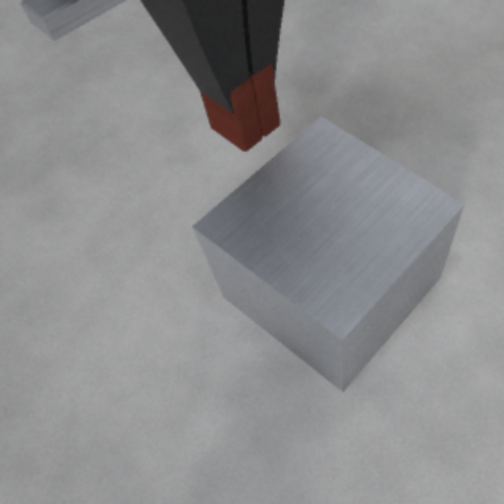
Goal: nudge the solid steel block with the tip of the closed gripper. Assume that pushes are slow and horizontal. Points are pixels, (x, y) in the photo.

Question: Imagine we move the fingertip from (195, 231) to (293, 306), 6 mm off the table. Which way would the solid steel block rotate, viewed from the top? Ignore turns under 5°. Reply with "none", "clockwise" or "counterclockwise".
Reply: counterclockwise

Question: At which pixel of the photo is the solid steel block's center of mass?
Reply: (332, 255)

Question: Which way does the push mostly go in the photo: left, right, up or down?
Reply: right
